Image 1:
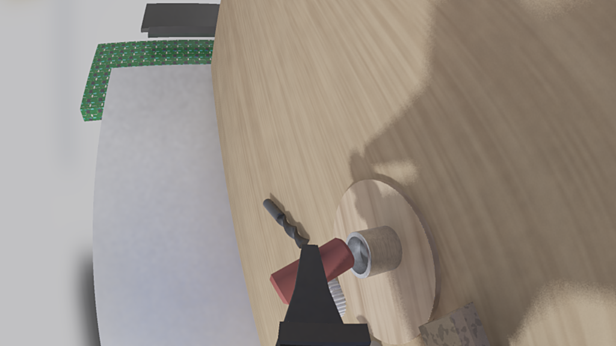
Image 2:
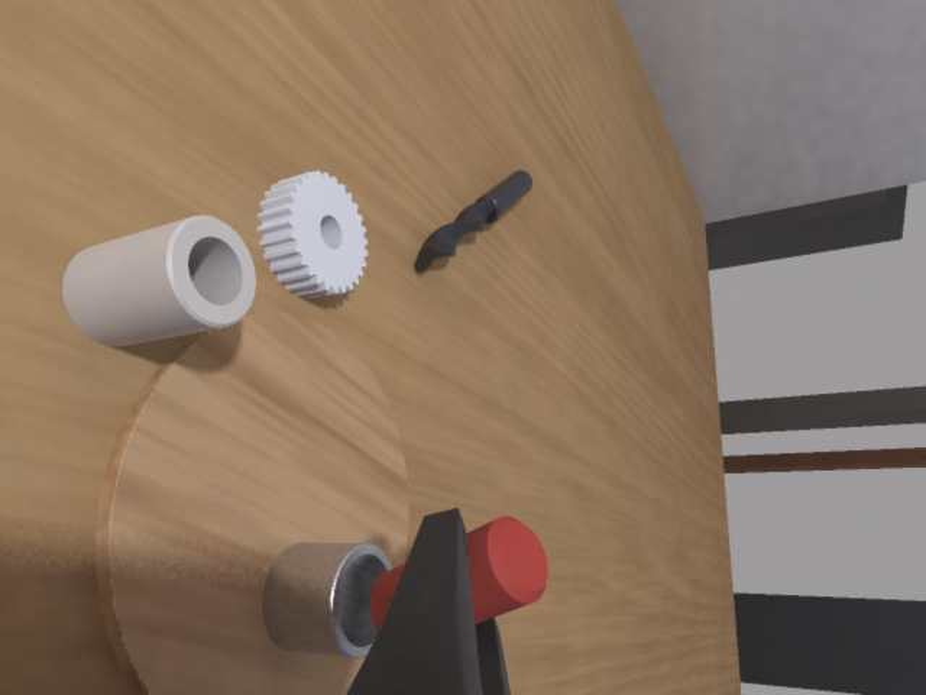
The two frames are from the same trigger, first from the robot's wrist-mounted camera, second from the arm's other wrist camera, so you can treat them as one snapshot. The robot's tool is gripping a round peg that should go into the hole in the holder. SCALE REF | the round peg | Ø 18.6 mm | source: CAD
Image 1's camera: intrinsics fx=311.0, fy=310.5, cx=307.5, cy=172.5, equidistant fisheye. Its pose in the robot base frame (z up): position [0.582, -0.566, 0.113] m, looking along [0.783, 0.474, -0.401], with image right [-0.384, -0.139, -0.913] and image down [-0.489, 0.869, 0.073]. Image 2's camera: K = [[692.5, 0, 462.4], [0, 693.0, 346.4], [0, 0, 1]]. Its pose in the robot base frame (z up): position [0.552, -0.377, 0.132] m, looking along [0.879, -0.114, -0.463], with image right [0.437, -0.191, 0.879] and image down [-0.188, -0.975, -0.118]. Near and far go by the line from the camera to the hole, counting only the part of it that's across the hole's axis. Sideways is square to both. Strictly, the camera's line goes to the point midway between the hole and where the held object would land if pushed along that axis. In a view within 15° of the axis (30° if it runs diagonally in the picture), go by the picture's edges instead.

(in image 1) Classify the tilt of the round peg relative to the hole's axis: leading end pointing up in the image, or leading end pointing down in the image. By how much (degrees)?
19° up
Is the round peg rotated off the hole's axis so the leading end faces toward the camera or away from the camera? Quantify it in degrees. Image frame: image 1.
15° toward
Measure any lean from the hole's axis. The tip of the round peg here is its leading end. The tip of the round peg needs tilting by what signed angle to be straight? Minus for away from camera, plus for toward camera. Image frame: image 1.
-15°
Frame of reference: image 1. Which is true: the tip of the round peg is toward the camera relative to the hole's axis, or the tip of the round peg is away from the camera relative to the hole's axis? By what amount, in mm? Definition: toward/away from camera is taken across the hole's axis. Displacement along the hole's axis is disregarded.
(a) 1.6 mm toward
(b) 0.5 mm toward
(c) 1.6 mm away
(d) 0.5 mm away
a
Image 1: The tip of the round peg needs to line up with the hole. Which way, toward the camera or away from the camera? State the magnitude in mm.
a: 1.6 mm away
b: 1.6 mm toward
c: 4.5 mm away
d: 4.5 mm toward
a
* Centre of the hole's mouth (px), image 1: (356, 255)
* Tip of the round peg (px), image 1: (347, 250)
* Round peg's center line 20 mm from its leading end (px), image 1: (315, 269)
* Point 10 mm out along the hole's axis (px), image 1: (341, 259)
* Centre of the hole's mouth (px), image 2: (366, 599)
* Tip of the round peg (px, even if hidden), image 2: (394, 611)
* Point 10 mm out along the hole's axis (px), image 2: (400, 601)
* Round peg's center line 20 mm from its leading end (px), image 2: (450, 587)
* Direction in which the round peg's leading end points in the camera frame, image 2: [-0.69, 0.48, 0.54]
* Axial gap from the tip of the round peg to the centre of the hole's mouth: 6.2 mm
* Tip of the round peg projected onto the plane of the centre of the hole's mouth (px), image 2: (373, 609)
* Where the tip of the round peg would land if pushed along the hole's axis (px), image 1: (356, 248)
